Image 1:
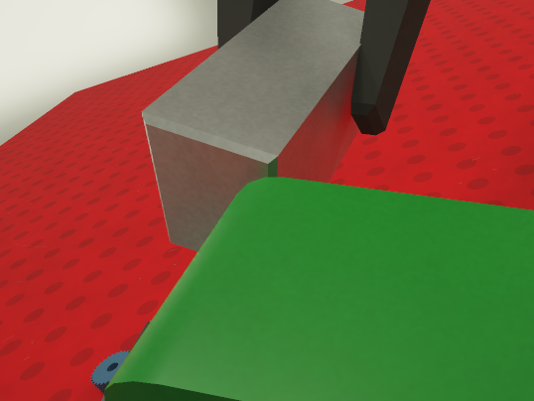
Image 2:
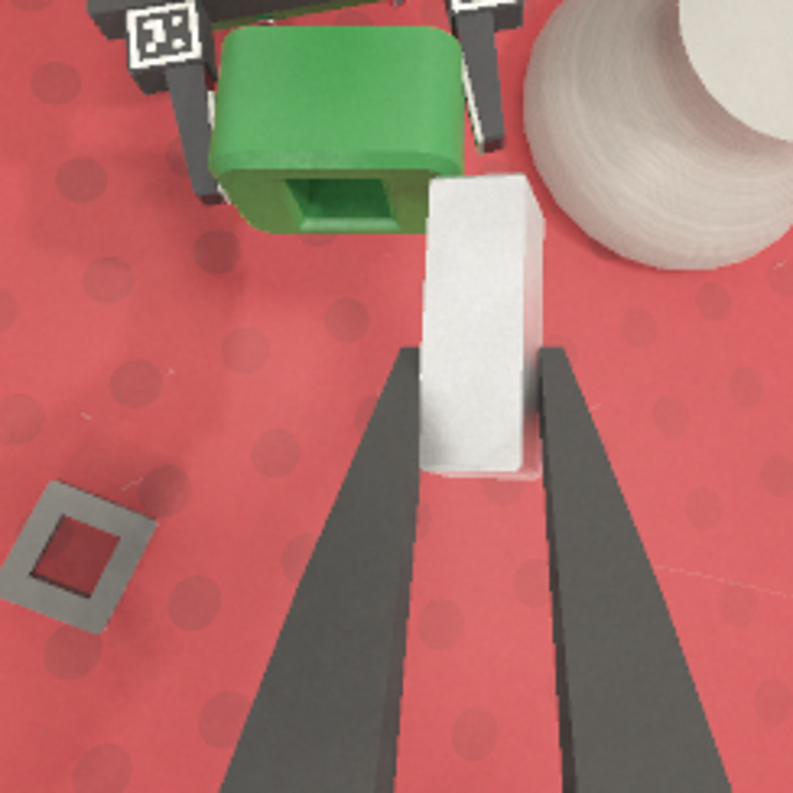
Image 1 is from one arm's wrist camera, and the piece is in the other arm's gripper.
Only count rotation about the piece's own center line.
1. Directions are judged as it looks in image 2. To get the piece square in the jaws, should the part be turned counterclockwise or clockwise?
Clockwise
